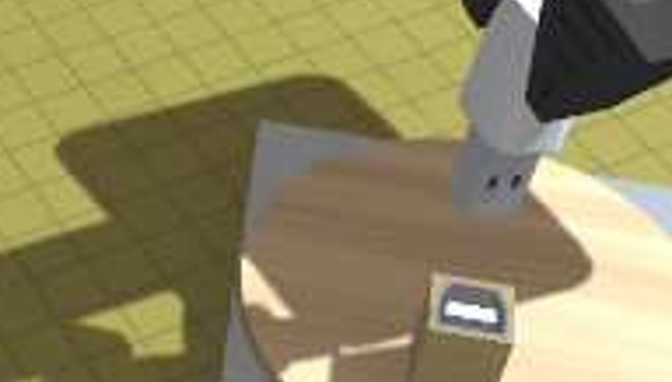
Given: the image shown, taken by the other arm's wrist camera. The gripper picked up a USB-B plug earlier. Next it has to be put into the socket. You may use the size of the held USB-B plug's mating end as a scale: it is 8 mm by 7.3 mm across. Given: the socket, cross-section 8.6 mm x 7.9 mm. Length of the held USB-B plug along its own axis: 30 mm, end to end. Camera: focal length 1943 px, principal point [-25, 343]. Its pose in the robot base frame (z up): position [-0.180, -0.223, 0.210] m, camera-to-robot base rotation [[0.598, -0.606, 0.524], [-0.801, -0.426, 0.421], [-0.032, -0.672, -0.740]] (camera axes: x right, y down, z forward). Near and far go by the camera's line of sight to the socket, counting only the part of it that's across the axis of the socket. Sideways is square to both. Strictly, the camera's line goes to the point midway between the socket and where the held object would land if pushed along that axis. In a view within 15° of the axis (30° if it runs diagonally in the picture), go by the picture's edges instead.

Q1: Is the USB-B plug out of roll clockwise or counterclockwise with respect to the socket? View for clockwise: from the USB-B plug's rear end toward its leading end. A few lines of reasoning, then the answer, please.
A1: Across its leading end, its midline runs from [450, 201] to [502, 197]
Matched to the socket, that would run from [447, 192] to [506, 206]
So it's rolled about 27° counterclockwise
Answer: Counterclockwise
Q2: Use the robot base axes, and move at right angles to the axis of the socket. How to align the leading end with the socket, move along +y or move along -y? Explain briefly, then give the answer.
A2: Move right ≈ 4.0 mm, along [0.24, -0.97, -0.08]
Move farther from the camera ≈ -10.0 mm, along [0.97, 0.25, -0.02]
y: 4.0 × -0.97 + -10.0 × 0.25 = -6.4 mm
Answer: -y
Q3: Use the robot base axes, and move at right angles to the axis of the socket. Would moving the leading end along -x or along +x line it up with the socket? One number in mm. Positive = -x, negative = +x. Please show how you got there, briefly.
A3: Move right ≈ 4.0 mm, along [0.24, -0.97, -0.08]
Move farther from the camera ≈ -10.0 mm, along [0.97, 0.25, -0.02]
x: 4.0 × 0.24 + -10.0 × 0.97 = -8.7 mm
Answer: +8.7
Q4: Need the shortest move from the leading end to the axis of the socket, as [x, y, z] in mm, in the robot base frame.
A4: [-8.8, -6.3, -0.2]
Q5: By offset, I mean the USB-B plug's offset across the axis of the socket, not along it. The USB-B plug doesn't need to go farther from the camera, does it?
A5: No, it doesn't.
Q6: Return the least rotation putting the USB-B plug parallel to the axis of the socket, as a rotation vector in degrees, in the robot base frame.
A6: [-1, -10, -1]
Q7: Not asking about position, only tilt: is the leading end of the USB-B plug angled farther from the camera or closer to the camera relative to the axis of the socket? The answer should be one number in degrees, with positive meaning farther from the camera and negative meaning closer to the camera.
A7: -9
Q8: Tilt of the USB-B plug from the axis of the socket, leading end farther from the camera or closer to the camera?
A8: Closer
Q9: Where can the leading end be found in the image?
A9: [476, 199]
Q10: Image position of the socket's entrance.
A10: [472, 307]
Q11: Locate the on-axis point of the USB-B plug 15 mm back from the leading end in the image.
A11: [515, 106]
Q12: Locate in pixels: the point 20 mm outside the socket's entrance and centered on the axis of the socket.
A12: [510, 200]
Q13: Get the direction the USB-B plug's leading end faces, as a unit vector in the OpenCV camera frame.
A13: [-0.16, 0.74, 0.65]
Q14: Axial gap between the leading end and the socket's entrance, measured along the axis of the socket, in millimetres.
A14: 9.5 mm
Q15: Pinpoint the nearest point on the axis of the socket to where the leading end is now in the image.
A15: [490, 258]
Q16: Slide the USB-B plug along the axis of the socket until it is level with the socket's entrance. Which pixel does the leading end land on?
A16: [460, 249]
